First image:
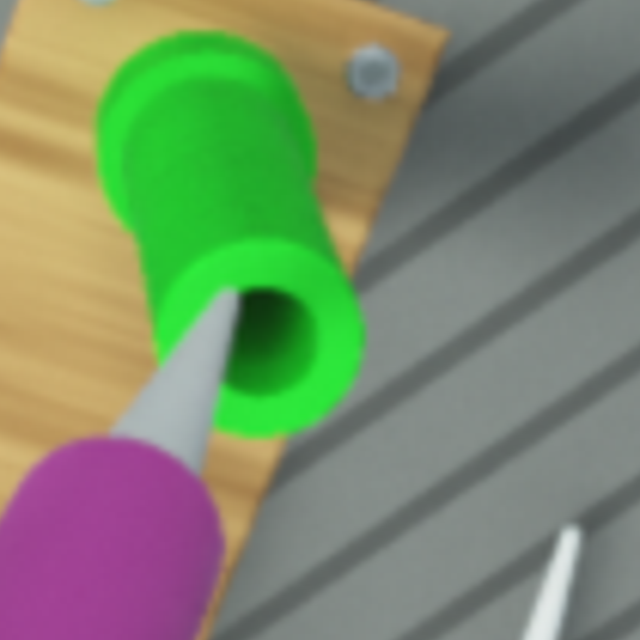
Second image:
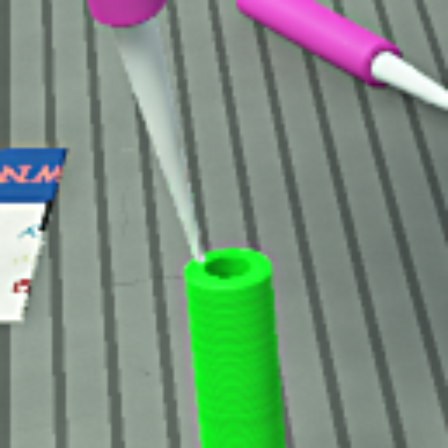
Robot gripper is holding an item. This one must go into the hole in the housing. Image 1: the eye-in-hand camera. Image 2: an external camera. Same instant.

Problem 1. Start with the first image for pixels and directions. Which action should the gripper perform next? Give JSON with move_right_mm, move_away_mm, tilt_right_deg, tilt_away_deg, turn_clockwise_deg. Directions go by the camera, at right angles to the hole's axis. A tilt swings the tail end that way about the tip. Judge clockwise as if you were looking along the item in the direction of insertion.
{"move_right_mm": 1.5, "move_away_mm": 4.3, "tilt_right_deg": 10, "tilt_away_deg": 5, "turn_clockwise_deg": 0}
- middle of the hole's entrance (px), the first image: [261, 342]
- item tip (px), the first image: [227, 299]
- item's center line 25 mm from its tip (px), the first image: [179, 402]
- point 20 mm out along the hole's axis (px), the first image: [288, 437]
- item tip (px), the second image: [200, 260]
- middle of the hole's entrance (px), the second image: [227, 267]
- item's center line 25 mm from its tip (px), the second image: [166, 140]
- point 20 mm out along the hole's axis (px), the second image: [218, 162]
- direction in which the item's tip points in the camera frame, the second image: [0.11, 0.75, 0.65]
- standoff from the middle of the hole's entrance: 1.7 mm
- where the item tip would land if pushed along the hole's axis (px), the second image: [201, 269]
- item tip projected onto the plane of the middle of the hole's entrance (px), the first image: [225, 292]
